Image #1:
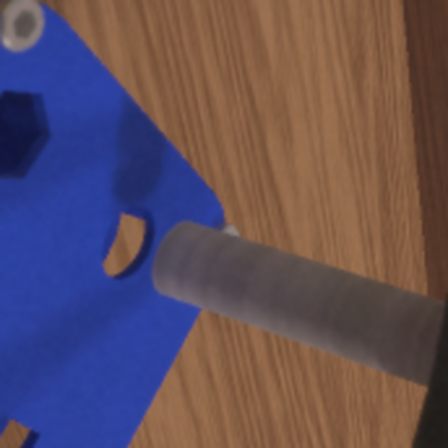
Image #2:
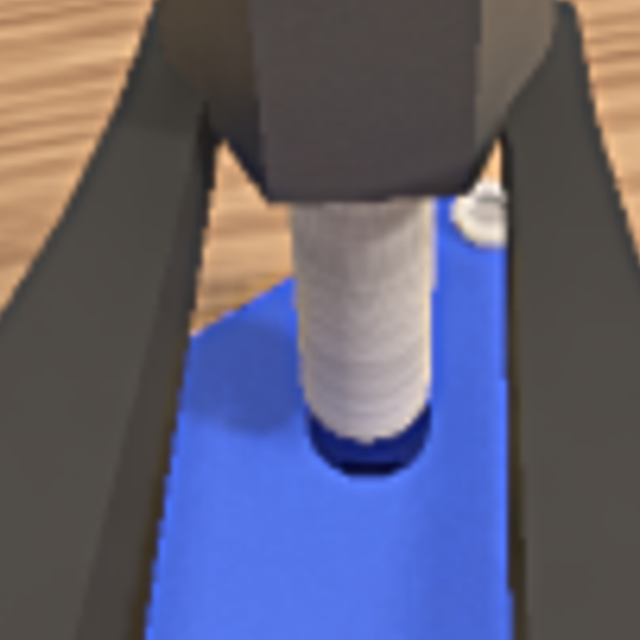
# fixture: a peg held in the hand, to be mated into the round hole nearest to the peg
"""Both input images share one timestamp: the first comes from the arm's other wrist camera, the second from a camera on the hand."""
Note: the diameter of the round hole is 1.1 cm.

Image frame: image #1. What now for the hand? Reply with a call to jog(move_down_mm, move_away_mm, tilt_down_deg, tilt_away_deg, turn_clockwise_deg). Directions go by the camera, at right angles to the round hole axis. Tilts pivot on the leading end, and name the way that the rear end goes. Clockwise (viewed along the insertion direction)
jog(0.0, 0.1, 0, 0, 0)
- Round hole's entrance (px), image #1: (129,242)
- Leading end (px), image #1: (177,258)
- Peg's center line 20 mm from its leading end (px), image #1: (297,298)
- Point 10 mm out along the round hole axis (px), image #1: (185,260)
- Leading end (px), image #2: (365,378)
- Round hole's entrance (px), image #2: (368,418)
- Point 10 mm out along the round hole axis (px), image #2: (366,371)
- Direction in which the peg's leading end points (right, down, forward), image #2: [0.07, 0.61, 0.79]
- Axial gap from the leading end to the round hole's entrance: 8.8 mm
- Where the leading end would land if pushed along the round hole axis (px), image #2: (367,419)
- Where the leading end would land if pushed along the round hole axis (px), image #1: (128,242)
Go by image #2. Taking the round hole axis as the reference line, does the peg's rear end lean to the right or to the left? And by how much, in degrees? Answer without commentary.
0°
